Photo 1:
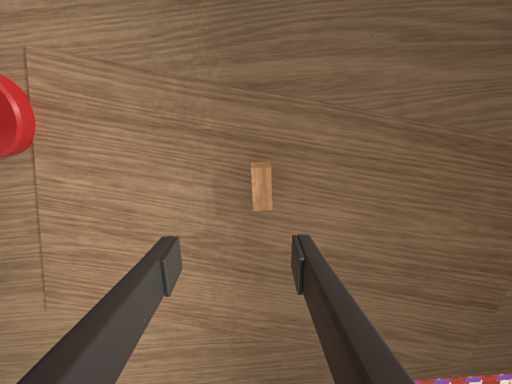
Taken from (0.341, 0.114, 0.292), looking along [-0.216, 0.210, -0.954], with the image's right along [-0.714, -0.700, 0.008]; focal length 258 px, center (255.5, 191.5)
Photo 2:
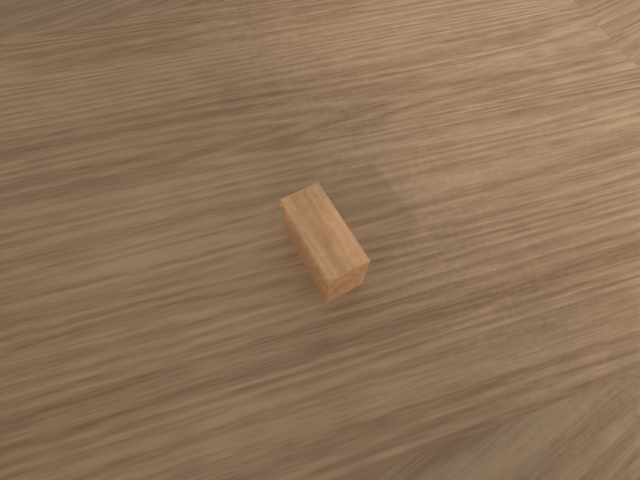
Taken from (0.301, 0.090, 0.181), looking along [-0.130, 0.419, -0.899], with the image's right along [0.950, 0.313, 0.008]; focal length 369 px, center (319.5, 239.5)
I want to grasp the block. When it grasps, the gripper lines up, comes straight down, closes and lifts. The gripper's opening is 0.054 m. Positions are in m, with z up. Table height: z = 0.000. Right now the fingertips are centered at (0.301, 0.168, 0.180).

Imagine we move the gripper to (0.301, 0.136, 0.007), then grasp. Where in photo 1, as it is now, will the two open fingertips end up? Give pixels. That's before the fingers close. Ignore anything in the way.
(241, 152) and (290, 152)

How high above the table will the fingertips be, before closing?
0.007 m

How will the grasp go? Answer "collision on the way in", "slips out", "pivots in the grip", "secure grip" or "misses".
misses
